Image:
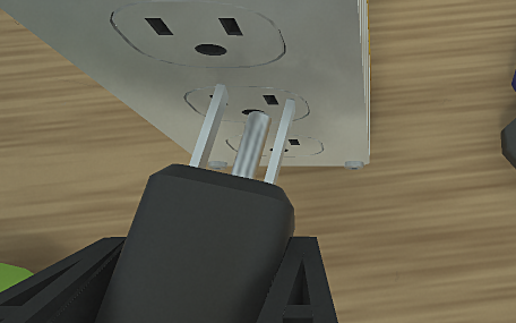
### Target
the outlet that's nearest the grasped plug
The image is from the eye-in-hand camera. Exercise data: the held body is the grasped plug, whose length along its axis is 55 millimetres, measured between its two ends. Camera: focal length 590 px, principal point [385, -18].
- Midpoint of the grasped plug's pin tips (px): [259, 105]
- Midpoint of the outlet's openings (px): [202, 38]
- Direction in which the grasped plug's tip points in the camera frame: [0.17, -0.84, 0.51]
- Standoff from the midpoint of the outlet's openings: 10.1 mm
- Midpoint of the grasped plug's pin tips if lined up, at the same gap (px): [194, 90]
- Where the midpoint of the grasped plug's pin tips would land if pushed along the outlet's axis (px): [264, 55]

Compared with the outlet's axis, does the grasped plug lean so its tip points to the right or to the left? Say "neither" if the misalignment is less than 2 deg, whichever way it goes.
Right

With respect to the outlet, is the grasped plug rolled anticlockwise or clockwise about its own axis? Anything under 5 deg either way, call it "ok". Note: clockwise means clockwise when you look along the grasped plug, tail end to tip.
Clockwise

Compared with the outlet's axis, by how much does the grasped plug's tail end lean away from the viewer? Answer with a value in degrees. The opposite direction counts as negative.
0

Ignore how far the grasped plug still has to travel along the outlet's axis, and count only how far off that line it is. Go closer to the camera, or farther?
Closer.
